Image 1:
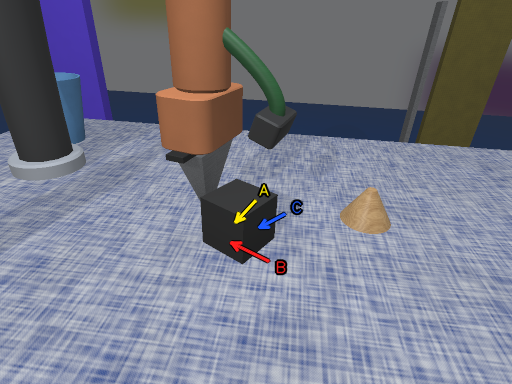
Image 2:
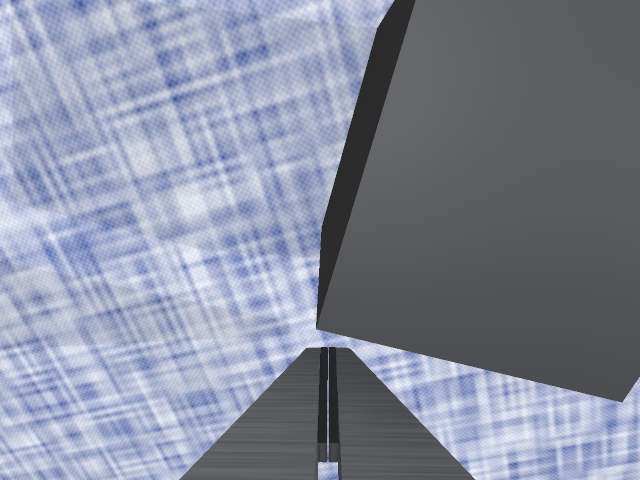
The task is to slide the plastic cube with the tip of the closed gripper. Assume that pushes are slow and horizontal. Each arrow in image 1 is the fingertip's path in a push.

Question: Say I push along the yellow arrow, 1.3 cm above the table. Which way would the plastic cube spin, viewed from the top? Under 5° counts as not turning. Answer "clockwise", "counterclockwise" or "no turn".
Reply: counterclockwise
